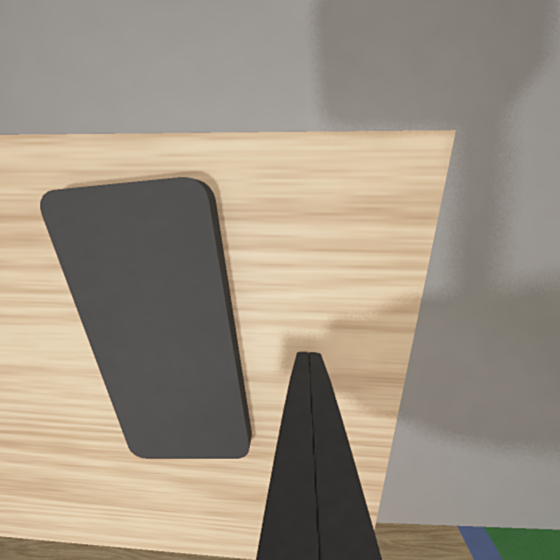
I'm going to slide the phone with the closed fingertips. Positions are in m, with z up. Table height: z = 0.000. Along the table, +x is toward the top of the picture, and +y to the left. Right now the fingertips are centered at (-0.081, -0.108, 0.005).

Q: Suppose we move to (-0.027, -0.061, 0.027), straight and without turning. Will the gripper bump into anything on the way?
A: No
